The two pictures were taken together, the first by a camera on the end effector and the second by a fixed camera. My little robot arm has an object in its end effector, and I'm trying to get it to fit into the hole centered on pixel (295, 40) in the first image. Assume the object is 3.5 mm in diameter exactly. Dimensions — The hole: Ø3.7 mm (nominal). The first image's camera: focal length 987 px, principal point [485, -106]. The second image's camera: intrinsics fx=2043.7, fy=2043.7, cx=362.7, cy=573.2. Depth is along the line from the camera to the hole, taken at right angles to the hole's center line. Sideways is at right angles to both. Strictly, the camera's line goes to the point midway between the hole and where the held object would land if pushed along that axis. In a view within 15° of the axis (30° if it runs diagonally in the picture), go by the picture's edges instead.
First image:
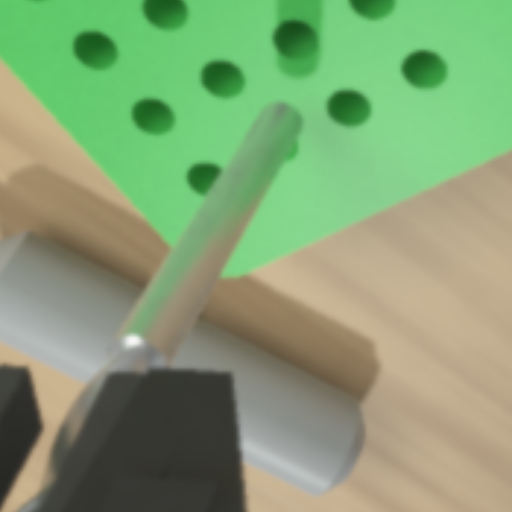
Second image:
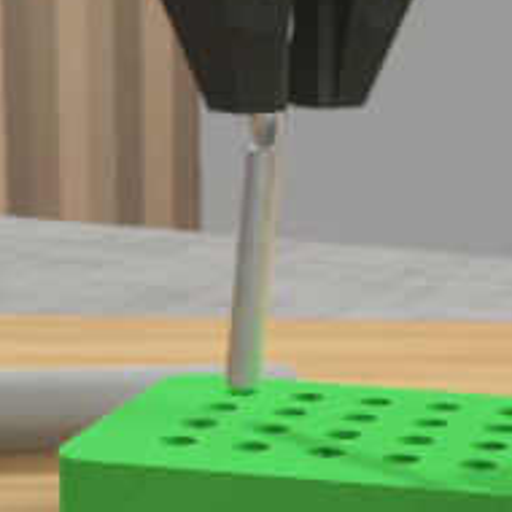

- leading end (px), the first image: [283, 118]
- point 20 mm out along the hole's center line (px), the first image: [216, 216]
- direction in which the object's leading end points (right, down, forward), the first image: [0.15, -0.36, 0.92]
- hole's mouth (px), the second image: [270, 429]
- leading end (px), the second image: [241, 387]
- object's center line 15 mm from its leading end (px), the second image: [255, 238]
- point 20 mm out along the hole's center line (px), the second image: [272, 227]
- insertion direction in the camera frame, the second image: [-0.02, 0.95, 0.31]
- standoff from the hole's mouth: 3.2 mm
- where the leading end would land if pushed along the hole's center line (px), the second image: [240, 418]
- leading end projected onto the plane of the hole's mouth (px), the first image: [293, 93]

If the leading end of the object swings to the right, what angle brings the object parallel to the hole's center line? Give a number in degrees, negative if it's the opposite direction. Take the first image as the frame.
-6

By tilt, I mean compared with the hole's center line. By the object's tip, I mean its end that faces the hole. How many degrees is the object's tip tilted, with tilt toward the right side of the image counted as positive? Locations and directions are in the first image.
6°

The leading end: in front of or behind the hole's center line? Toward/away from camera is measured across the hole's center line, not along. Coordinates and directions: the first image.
behind

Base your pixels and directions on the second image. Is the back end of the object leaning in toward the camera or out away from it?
away

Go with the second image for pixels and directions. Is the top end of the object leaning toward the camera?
No
